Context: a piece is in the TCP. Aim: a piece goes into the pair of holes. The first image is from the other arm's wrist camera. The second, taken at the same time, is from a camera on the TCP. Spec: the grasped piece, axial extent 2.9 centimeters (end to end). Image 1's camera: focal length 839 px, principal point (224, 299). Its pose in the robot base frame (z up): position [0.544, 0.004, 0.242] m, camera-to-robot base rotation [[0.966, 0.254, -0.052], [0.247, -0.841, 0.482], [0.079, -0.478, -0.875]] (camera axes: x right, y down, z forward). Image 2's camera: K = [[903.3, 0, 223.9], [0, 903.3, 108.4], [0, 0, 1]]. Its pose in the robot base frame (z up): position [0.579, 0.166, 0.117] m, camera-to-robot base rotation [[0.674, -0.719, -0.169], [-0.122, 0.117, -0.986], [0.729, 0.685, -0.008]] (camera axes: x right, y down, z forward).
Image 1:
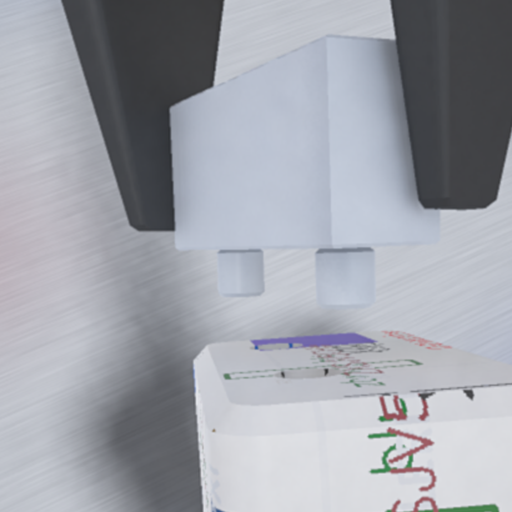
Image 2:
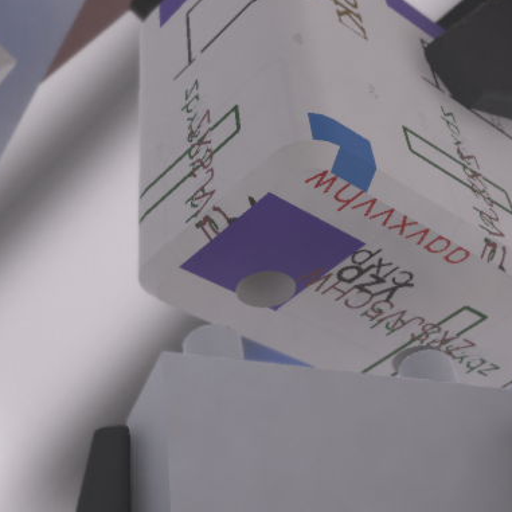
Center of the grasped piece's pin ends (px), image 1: (287, 300)
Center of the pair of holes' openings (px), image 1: (290, 358)
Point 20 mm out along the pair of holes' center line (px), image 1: (279, 196)
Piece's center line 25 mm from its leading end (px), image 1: (281, 109)
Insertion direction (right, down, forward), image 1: [0.07, 1.00, 0.05]
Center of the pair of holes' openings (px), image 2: (346, 327)
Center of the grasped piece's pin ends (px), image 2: (321, 350)
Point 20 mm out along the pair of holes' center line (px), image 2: (374, 473)
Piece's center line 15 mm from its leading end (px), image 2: (346, 467)
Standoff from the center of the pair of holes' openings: 6.7 mm
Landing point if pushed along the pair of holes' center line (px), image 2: (314, 305)
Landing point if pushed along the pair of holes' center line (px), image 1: (291, 351)
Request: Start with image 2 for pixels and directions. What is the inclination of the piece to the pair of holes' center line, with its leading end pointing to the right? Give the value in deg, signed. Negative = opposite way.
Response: -2
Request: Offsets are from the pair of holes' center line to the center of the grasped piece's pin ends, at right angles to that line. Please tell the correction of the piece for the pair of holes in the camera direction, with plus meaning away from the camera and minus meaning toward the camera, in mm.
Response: +6.1 mm
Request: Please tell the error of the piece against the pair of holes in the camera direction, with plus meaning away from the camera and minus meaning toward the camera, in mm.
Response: -6.1 mm
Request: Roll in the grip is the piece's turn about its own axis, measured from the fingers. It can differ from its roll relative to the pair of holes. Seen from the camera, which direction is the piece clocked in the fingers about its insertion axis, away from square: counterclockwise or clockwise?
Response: clockwise
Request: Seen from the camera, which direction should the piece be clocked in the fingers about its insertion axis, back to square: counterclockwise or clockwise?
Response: counterclockwise
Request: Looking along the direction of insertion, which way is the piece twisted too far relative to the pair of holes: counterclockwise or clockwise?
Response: counterclockwise
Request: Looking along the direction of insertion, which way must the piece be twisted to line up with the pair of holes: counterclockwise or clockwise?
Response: clockwise
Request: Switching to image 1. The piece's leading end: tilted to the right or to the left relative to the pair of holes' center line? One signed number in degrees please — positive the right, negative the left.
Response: -2
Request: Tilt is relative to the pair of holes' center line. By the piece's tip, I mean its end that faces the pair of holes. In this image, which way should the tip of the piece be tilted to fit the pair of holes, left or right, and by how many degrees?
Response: Right, 2 degrees
